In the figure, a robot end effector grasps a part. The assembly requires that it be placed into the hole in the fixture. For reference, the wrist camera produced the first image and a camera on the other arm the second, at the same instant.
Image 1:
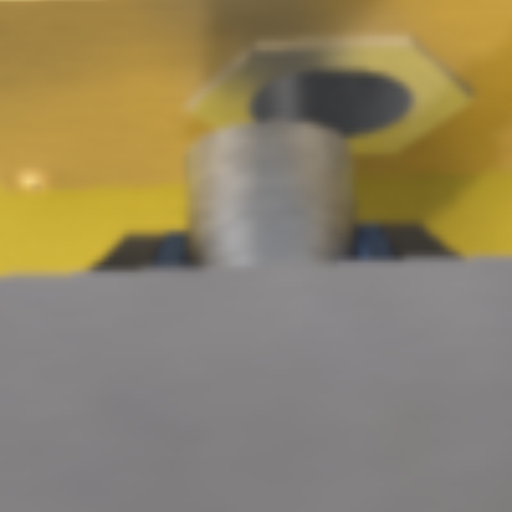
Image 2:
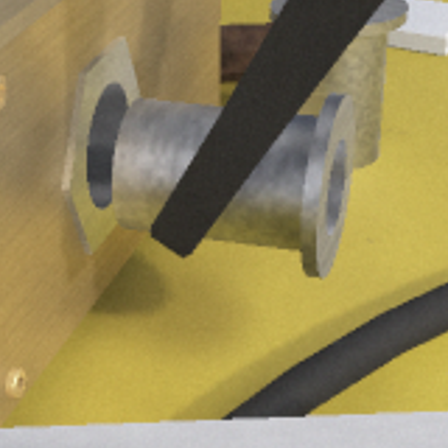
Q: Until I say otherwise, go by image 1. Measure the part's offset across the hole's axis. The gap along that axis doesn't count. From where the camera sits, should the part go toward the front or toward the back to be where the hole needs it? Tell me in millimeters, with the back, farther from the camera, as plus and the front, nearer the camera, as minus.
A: +1.0 mm

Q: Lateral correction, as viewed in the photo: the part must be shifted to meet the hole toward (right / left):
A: Right

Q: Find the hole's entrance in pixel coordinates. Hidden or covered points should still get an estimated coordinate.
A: (330, 105)

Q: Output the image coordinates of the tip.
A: (268, 156)

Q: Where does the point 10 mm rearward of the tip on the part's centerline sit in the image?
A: (272, 245)

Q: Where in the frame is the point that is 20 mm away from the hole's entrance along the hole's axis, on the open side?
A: (341, 282)

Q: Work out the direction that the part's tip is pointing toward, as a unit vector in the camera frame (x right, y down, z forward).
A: [-0.05, -0.92, 0.38]

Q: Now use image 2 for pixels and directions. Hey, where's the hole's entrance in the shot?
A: (108, 146)

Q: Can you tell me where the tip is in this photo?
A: (132, 164)

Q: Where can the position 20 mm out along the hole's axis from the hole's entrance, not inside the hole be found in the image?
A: (247, 161)

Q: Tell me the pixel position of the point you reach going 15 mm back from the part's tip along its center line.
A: (241, 176)

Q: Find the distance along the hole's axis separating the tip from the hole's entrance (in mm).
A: 6.0

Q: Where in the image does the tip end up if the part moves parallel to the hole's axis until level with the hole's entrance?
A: (91, 159)

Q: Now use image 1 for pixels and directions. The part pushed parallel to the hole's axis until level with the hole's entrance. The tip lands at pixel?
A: (266, 105)
